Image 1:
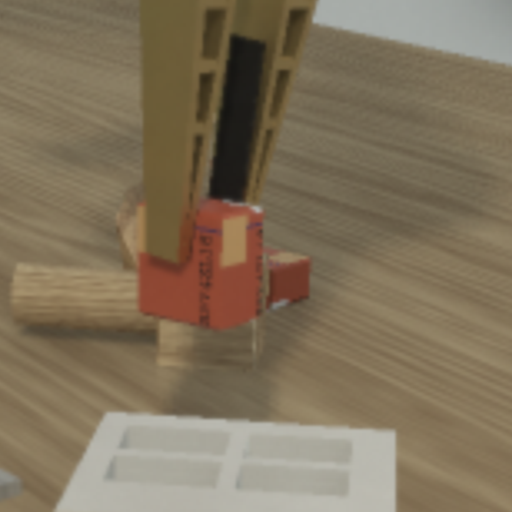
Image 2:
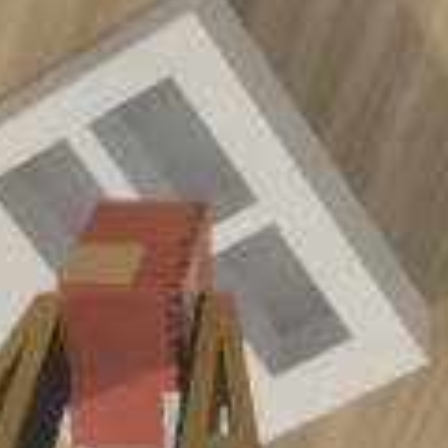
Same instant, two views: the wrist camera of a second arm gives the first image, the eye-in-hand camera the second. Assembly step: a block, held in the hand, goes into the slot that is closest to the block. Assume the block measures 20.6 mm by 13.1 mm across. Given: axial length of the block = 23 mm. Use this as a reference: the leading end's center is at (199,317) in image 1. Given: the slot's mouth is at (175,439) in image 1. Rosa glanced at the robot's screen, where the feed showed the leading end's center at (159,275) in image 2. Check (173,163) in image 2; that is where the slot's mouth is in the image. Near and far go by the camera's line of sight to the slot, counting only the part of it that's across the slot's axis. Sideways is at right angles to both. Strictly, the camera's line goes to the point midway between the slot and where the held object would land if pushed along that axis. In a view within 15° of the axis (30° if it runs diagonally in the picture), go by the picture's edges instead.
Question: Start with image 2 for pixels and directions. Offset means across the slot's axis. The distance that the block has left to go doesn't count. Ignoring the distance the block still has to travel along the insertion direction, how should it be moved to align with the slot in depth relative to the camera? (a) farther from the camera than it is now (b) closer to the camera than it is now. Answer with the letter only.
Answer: b
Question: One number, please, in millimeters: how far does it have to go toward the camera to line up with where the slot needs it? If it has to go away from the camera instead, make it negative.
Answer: +2.1 mm
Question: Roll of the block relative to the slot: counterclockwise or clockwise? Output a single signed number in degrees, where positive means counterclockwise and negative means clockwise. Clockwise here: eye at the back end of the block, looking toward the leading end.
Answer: -32
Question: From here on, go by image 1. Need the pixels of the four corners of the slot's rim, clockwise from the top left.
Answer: (128,424), (231,431), (224,455), (117,448)
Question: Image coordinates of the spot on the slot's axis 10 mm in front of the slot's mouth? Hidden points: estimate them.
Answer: (176,393)
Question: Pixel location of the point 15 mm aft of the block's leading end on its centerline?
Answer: (200,243)
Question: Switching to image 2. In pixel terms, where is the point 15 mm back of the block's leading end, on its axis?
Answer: (137,337)
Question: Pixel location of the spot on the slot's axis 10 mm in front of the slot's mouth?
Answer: (161,194)
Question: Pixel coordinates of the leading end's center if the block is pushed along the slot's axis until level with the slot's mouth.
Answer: (192,185)
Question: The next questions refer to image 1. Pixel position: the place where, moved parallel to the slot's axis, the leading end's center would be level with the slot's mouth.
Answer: (195,440)
